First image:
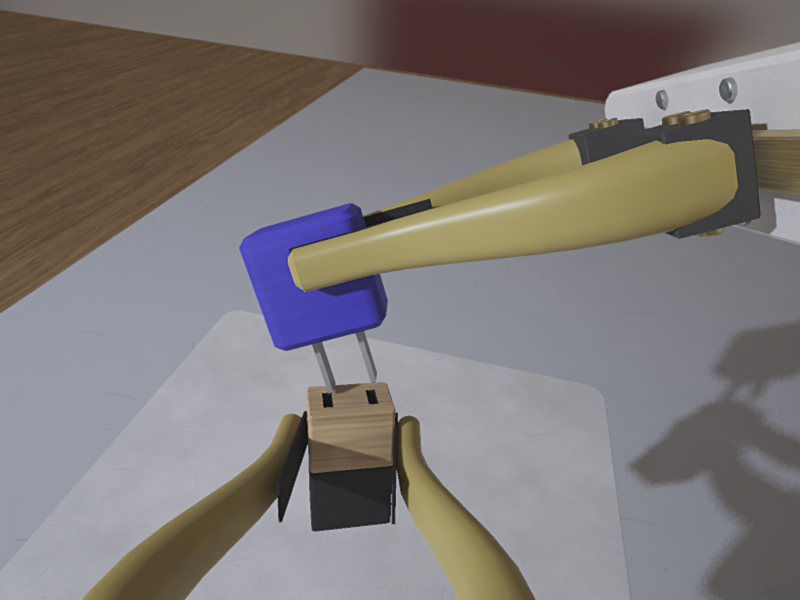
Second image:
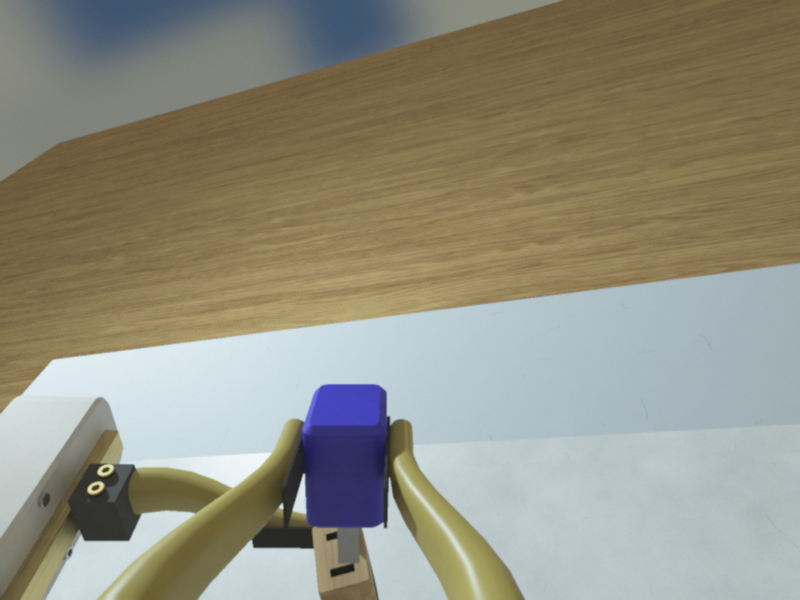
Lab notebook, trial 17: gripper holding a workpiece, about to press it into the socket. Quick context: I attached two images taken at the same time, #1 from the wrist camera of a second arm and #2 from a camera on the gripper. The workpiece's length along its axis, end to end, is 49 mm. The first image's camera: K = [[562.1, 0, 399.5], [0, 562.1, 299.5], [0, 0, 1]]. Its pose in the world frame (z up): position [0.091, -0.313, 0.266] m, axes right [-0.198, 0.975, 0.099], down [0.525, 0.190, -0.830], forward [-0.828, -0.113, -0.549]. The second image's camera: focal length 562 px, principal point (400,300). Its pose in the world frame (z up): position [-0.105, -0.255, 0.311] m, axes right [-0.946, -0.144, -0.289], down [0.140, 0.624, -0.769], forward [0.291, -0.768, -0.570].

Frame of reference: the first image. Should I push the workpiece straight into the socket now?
Not yet. Tilt the workpiece's rear end 17° right and 9° to the near side, pivoting on its tip. Roll it 11° counterclockwise, as seen from its rear end. Move the workpiece 1 mm left and 4 mm to the near side. Then push it straight in.
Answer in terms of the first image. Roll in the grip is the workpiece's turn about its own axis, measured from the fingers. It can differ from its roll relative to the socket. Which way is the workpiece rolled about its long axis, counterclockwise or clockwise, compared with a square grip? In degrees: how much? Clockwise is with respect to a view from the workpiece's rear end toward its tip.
1° counterclockwise
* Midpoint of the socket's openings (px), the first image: (349,398)
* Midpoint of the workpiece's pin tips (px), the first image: (353,383)
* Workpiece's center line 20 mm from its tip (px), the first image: (332,320)
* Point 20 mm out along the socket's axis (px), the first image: (350,335)
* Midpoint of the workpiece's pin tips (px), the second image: (350,548)
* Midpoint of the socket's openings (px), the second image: (339,552)
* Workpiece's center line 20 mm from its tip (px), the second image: (349,492)
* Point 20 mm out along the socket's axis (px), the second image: (328,512)
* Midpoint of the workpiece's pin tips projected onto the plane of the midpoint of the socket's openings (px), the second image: (351,553)
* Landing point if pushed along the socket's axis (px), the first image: (353,391)
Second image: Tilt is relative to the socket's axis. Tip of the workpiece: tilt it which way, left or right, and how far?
12° to the right
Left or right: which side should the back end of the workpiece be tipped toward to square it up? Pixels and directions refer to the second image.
Left
